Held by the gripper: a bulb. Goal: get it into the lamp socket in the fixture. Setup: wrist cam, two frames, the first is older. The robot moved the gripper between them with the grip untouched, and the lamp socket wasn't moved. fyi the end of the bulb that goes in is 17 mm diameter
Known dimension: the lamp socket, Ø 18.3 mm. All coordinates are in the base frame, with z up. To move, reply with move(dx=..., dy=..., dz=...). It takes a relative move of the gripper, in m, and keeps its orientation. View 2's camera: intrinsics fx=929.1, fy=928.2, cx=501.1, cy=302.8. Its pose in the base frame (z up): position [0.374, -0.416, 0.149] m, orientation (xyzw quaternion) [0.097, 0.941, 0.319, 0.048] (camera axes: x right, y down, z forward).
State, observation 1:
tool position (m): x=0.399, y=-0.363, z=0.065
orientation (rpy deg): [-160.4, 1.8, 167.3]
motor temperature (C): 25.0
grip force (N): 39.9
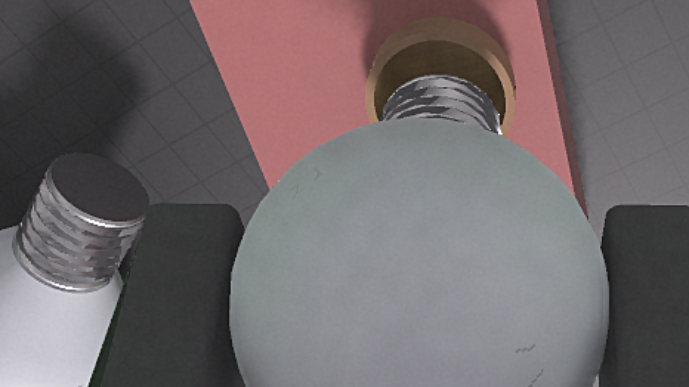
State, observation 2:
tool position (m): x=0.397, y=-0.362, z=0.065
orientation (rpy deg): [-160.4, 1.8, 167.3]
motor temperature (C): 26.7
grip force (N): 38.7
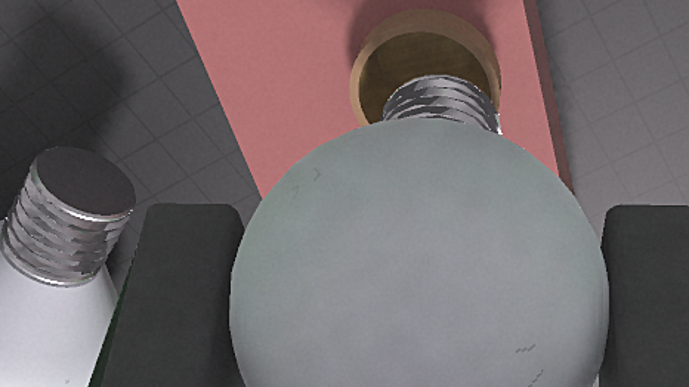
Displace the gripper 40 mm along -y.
move(dx=0.000, dy=-0.040, dz=0.000)
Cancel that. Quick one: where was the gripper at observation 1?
x=0.399, y=-0.363, z=0.065
